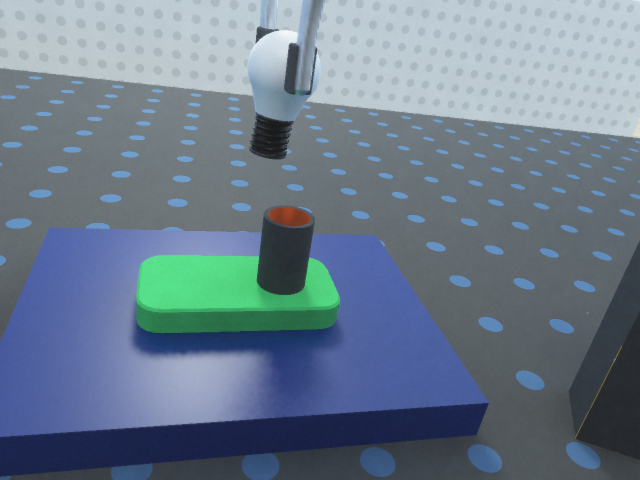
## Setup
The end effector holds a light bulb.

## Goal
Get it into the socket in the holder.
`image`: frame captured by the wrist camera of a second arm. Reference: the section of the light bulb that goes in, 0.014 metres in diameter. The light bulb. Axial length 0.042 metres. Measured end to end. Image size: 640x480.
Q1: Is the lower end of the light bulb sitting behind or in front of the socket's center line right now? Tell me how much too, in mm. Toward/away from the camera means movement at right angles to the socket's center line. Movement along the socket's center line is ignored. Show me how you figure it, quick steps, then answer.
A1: Bottom at (267, 153), socket at (289, 216)
Gap along the axis ≈ 17.9 mm
Pushed straight in, it lands at (262, 198)
Its miss has a component of 14.1 px away from the viewer
Scale that way ≈ 1.14 px/mm
Offset = 14.1 / 1.14 = 12.4 mm
Final answer: behind, 12.4 mm
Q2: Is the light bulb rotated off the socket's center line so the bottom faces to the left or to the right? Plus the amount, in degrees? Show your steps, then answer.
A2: Bottom at (267, 153)
30 mm back along its center line: (284, 68)
If it were straight, that would be at (276, 67)
The difference has a component of 8.4 px to the right
At about 3.02 px/mm, that's 8.4 / 3.02 = 2.8 mm
Its upper end leans asin(2.8 / 30) = 5° that way, so its bottom points to the left
Final answer: left, 5°
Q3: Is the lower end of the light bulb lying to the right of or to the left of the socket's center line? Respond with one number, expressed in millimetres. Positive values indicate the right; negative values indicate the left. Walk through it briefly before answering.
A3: Bottom at (267, 153), socket at (289, 216)
Gap along the axis ≈ 17.9 mm
Pushed straight in, it lands at (262, 198)
Its miss has a component of 29.0 px to the left
Scale that way ≈ 2.77 px/mm
Offset = 29.0 / 2.77 = 10.5 mm
Final answer: -10.5
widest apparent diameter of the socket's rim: 42 px
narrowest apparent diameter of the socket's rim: 18 px
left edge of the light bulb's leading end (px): (248, 149)
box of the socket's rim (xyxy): [268, 207, 310, 226]
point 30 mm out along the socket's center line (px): (300, 134)
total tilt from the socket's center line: 6°
